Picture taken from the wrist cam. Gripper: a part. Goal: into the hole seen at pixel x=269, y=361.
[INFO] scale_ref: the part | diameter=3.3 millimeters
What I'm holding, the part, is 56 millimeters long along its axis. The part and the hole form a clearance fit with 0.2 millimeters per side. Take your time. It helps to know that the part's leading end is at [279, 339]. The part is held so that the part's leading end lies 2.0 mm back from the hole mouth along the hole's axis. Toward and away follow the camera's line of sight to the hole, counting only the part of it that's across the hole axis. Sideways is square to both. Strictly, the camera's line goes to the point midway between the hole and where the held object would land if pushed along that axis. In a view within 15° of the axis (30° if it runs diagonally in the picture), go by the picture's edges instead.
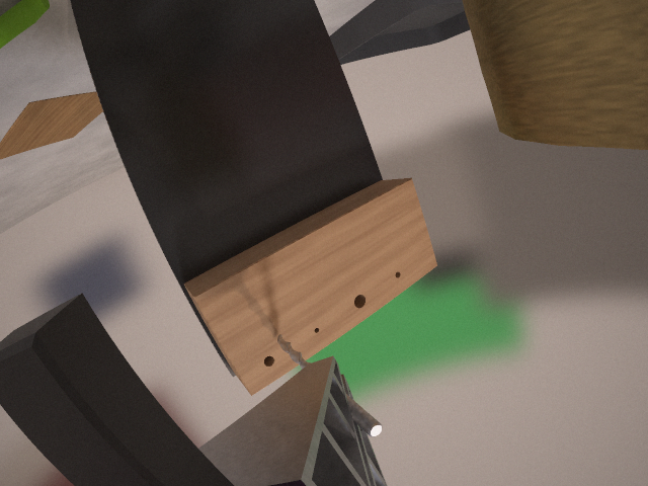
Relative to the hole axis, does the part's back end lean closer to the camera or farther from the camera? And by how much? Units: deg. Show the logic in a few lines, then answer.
If it were straight, the part would be seen about 30° from end-on
It's seen about 28° from end-on
Its back end leans 30 - 28 = 2° closer to the camera, so its leading end points farther from the camera
Answer: closer, 2 degrees
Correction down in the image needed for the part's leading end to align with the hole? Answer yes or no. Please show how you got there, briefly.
Leading end at [279, 339], hole at [269, 361]
Gap along the axis ≈ 2.0 mm
Pushed straight in, it lands at [277, 337]
Its miss has a component of 23.5 px up in the image
Scale that way ≈ 3.02 px/mm
Offset = 23.5 / 3.02 = 7.8 mm
Answer: yes
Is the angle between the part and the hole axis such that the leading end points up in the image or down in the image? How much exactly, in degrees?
up, 4 degrees
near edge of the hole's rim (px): [265, 358]
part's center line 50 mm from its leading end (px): [361, 417]
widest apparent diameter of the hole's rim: 11 px
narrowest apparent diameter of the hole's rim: 9 px
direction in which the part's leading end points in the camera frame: [-0.44, -0.11, 0.89]
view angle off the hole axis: 31 degrees
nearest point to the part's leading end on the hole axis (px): [271, 363]
